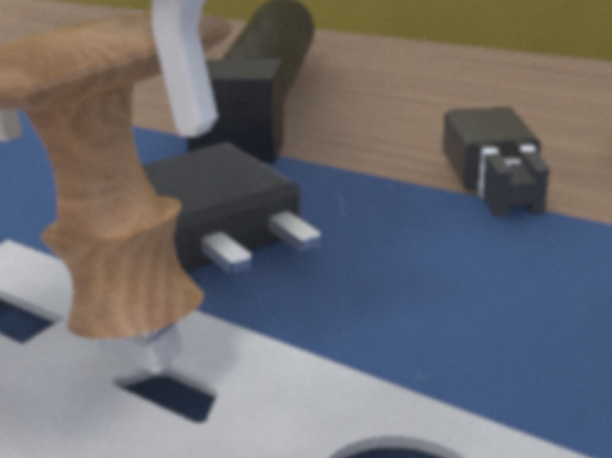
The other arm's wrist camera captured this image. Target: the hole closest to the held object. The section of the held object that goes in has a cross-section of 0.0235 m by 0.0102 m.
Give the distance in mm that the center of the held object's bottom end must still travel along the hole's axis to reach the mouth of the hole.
10 mm
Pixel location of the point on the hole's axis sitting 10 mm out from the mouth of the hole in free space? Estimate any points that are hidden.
[168, 349]
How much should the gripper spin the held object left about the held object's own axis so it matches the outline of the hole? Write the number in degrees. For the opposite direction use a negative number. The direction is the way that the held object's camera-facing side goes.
-13
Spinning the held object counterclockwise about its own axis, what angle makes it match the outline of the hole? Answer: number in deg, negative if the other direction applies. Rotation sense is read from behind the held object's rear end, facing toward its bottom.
13
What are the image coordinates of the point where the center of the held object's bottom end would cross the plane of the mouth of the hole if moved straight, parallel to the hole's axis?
[150, 389]
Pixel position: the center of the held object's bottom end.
[146, 351]
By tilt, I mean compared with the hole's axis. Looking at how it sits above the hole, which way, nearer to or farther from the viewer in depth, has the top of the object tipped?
Away from the viewer
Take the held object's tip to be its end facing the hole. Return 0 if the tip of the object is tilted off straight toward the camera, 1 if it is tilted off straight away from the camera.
0
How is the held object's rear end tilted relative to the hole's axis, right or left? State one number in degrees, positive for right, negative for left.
-8
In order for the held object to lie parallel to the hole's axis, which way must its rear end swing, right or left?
Right
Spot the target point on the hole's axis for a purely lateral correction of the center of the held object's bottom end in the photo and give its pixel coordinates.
[168, 351]
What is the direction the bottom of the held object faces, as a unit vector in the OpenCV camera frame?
[0.23, 0.93, 0.28]
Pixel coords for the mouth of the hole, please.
[172, 388]
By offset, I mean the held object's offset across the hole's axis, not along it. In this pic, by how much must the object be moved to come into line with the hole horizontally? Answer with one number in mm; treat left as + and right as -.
-5 mm
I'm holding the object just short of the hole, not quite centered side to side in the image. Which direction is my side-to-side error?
Leftward.
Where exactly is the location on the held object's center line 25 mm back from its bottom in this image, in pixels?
[116, 241]
